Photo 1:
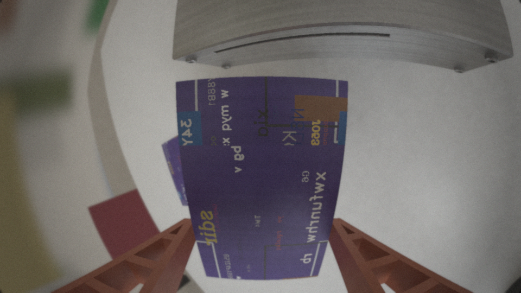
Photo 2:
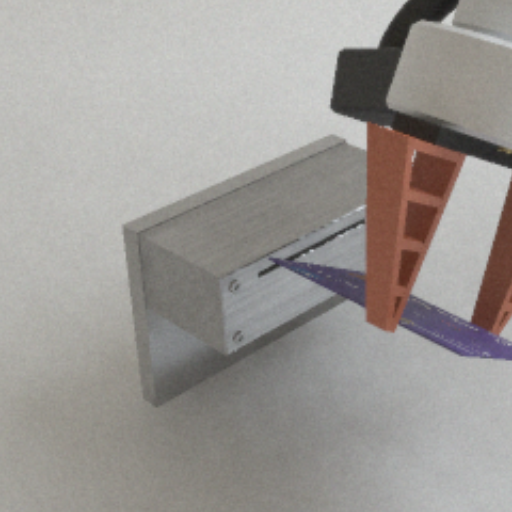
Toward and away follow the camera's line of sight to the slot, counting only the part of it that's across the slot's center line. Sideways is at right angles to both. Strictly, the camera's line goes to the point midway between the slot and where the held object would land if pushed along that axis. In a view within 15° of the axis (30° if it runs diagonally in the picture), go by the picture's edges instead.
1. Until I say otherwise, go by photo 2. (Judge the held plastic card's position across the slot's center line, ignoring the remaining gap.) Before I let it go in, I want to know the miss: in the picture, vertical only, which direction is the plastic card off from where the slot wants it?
Down
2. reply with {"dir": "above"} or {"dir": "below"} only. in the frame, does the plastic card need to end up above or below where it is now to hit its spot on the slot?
{"dir": "above"}
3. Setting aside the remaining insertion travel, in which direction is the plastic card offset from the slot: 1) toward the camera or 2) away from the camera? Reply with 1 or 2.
1
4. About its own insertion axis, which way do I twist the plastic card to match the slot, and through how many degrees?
Counterclockwise, through 30 degrees.
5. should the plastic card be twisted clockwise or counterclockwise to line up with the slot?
counterclockwise
